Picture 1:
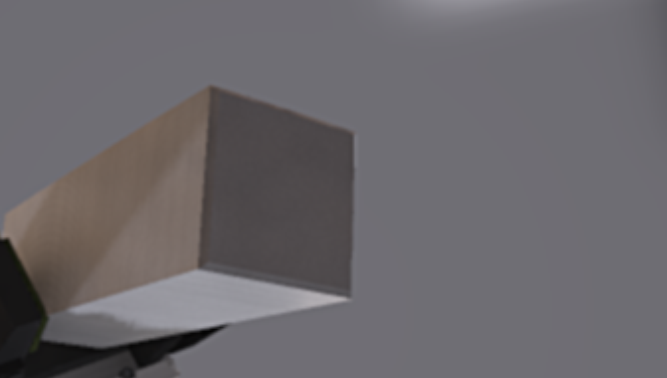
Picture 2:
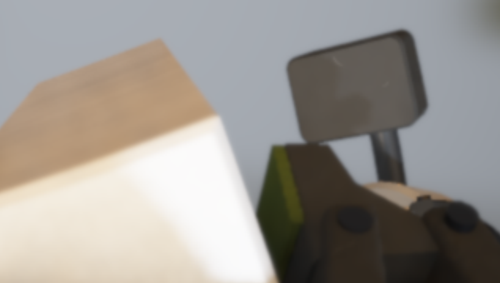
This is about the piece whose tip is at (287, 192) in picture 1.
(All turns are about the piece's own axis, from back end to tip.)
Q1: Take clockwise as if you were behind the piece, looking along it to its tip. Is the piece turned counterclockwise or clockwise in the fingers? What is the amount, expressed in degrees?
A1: 24 degrees counterclockwise
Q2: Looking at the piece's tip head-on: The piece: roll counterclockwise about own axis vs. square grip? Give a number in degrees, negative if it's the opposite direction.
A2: -24
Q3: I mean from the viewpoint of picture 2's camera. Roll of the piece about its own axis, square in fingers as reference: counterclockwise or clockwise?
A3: counterclockwise
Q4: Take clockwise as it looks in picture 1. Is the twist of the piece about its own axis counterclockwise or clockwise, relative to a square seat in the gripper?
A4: clockwise
